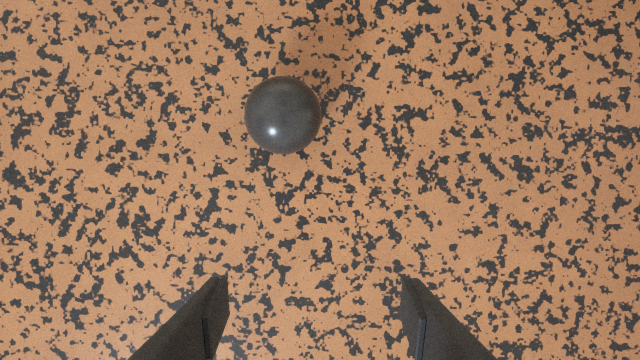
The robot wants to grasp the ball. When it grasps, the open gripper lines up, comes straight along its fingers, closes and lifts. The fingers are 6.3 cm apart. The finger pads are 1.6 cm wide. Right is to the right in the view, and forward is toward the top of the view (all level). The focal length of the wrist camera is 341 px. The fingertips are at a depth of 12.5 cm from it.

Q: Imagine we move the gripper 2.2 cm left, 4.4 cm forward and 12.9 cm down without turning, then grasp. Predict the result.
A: The fingers miss it, and close on air.

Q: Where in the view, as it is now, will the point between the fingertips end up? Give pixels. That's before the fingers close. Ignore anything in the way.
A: (286, 174)

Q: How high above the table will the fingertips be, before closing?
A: 2.3 cm
